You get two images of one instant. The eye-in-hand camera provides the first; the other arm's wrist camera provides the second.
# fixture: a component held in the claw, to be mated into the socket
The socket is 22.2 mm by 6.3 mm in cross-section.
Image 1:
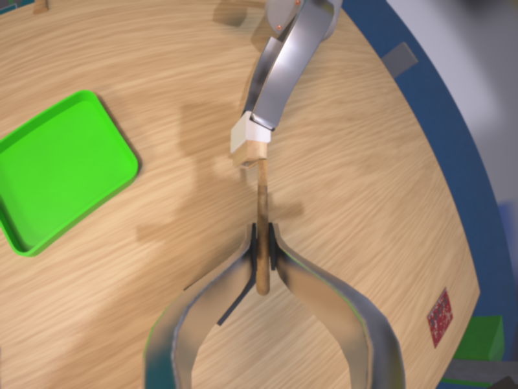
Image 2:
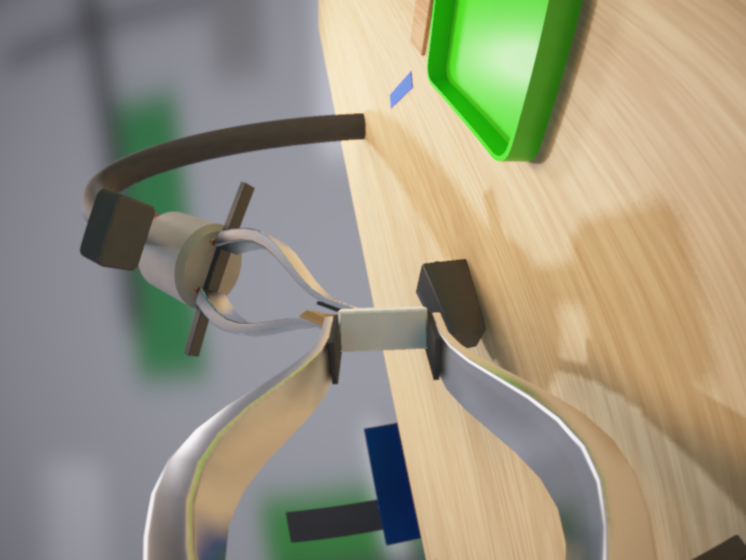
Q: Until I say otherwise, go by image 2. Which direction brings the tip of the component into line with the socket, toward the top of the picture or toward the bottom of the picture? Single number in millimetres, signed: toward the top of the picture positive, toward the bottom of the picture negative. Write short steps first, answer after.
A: Leading end at (315, 318), socket at (381, 323)
Gap along the axis ≈ 4.0 mm
Pushed straight in, it lands at (314, 319)
Its miss has a component of 3.8 px toward the top of the picture
Scale that way ≈ 2.35 px/mm
Offset = 3.8 / 2.35 = 1.6 mm
=> -1.6
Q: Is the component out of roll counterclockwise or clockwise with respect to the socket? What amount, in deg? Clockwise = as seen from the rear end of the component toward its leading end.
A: Counterclockwise, 21 degrees
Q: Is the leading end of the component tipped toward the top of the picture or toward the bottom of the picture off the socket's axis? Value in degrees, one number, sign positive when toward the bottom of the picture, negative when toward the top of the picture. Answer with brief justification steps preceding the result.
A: Leading end at (315, 318)
10 mm back along its center line: (324, 319)
If it were straight, that would be at (318, 316)
The difference has a component of 2.5 px toward the bottom of the picture
At about 2.16 px/mm, that's 2.5 / 2.16 = 1.2 mm
Its rear end leans asin(1.2 / 10) = 7° that way, so its leading end points toward the top of the picture
=> -7
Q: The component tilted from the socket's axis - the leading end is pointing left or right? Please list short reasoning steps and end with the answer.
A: Leading end at (315, 318)
10 mm back along its center line: (324, 319)
If it were straight, that would be at (318, 316)
The difference has a component of 5.9 px right
At about 2.15 px/mm, that's 5.9 / 2.15 = 2.7 mm
Its rear end leans asin(2.7 / 10) = 16° that way, so its leading end points left
=> Left
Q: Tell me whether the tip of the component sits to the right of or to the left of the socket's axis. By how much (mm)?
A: Left, 28.8 mm
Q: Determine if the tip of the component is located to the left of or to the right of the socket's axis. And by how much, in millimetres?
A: Left, 28.8 mm
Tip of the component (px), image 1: (262, 159)
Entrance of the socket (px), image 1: (248, 164)
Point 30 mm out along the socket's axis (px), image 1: (247, 214)
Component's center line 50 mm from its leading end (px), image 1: (262, 254)
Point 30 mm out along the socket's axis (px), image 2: (380, 317)
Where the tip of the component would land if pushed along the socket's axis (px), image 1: (262, 151)
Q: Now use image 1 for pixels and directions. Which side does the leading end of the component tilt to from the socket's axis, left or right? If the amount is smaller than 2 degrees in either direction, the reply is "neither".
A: neither
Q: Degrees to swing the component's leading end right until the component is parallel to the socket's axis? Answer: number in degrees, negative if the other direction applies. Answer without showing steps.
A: 1
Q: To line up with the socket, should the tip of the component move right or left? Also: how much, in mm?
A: Left, 7.4 mm
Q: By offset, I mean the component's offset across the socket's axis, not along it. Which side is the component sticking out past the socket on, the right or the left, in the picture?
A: right
